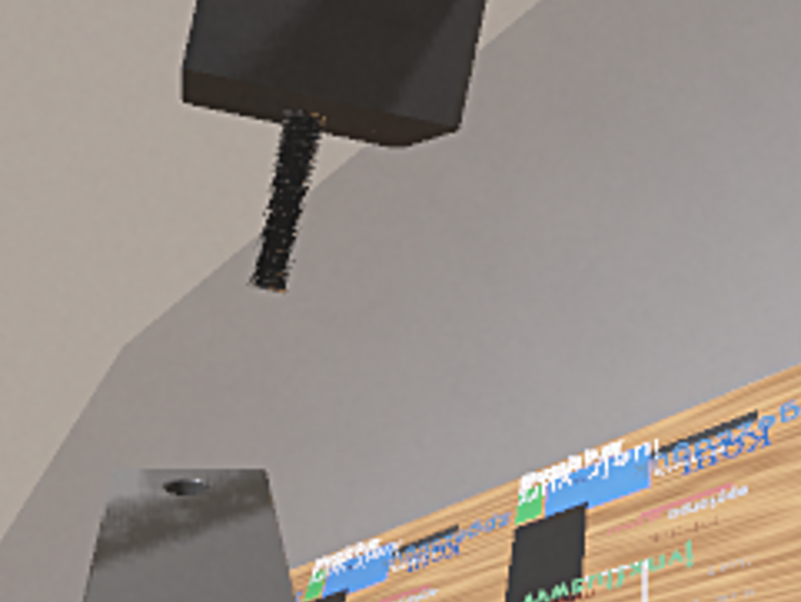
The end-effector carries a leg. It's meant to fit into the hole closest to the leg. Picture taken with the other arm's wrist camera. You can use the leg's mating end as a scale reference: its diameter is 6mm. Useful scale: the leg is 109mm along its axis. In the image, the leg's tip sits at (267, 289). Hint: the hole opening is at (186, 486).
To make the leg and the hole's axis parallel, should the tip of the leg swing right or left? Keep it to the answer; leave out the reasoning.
Right

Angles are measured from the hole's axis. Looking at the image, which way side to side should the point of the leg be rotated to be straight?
Right

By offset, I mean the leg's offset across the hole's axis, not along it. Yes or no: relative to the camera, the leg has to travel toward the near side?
No

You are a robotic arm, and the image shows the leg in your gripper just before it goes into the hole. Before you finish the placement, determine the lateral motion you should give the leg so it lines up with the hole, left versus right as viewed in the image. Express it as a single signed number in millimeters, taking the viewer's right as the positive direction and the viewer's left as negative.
-11 mm

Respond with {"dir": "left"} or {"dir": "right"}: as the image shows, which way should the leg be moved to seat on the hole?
{"dir": "left"}

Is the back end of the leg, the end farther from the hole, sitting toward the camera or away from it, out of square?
Away from it

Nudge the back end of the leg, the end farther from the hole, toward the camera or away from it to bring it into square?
Toward the camera

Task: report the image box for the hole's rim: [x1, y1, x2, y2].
[165, 478, 208, 494]

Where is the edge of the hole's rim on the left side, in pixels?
(165, 486)

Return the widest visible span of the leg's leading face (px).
41

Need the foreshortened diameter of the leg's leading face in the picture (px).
3

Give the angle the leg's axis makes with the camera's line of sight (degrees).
87

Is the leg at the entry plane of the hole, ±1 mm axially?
No

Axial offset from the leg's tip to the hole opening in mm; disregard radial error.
31 mm

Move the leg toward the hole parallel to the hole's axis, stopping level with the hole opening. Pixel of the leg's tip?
(260, 494)
